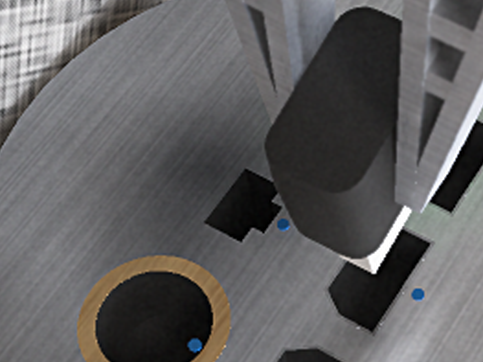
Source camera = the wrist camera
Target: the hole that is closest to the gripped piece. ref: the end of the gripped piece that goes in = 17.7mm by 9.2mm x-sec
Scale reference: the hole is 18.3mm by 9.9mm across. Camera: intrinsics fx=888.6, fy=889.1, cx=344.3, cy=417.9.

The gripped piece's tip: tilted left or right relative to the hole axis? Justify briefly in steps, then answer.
Tip at (377, 206)
20 mm back along its center line: (358, 135)
If it were straight, that would be at (380, 107)
The difference has a component of 20.5 px left
At about 8.53 px/mm, that's 20.5 / 8.53 = 2.4 mm
Its tail end leans asin(2.4 / 20) = 7° that way, so its tip points right
Answer: Right
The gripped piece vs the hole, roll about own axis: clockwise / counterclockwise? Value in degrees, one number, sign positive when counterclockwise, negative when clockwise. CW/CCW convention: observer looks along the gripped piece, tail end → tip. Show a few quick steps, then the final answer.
Across its tip, its midline runs from (348, 192) to (406, 220)
Matched to the hole, that would run from (348, 192) to (406, 220)
So it's rolled about 0°
Answer: 0
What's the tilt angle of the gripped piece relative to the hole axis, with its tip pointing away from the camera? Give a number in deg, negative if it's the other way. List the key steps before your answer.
Tip at (377, 206)
20 mm back along its center line: (358, 135)
If it were straight, that would be at (380, 107)
The difference has a component of 25.5 px closer to the camera
At about 6.95 px/mm, that's 25.5 / 6.95 = 3.7 mm
Its tail end leans asin(3.7 / 20) = 11° that way, so its tip points farther from the camera
Answer: 11
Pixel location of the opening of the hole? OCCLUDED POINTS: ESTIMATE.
(375, 273)
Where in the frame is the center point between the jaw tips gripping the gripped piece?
(362, 156)
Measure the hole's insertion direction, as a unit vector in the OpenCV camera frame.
[0.02, 0.36, 0.93]
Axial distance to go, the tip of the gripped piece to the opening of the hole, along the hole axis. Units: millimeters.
18.0 mm
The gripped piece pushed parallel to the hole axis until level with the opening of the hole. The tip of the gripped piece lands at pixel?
(375, 272)
